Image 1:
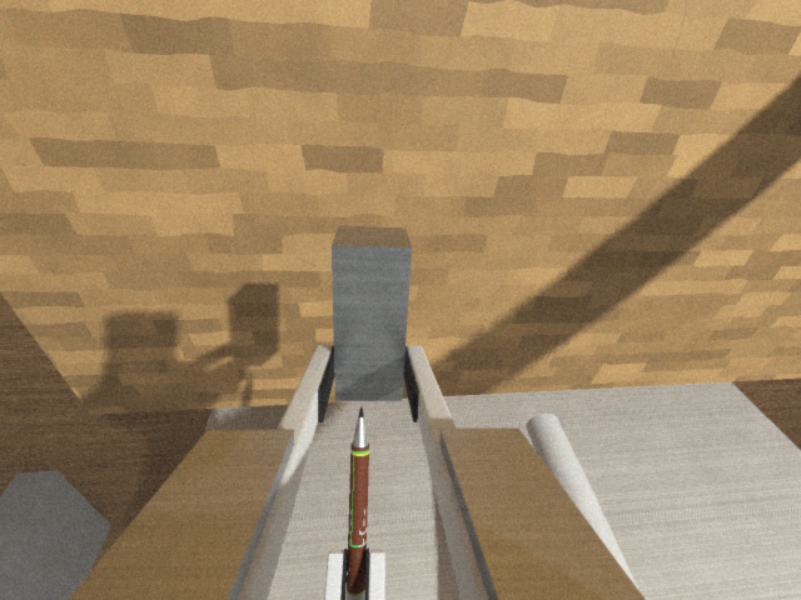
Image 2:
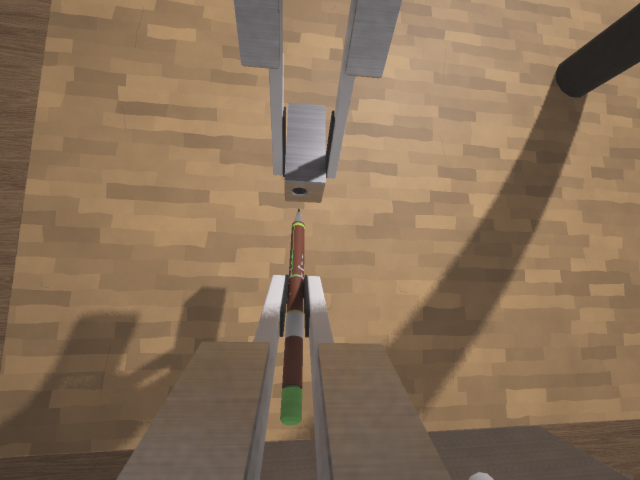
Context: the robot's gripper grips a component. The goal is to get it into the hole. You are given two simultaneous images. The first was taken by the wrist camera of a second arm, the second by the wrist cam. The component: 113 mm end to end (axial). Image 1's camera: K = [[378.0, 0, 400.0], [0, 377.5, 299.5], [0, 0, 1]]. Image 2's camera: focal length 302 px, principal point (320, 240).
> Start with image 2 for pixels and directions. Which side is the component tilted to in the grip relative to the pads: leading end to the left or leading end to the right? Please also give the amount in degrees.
0°
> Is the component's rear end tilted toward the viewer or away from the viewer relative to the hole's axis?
Toward
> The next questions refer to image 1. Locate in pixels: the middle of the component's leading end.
(361, 407)
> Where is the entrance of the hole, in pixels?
(361, 383)
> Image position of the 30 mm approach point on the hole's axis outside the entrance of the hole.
(361, 442)
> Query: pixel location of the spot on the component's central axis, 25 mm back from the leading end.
(359, 470)
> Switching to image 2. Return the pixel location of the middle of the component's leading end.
(298, 208)
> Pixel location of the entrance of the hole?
(299, 192)
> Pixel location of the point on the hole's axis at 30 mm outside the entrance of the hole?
(297, 237)
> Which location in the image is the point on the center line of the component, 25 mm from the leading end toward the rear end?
(297, 238)
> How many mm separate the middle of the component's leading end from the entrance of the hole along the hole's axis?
11.6 mm
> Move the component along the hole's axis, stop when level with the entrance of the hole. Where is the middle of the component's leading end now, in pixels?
(299, 191)
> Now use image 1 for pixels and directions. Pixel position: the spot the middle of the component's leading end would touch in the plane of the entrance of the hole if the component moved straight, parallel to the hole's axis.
(361, 383)
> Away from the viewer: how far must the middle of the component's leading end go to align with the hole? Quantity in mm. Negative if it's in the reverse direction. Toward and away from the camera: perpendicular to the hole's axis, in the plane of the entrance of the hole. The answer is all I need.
0.1
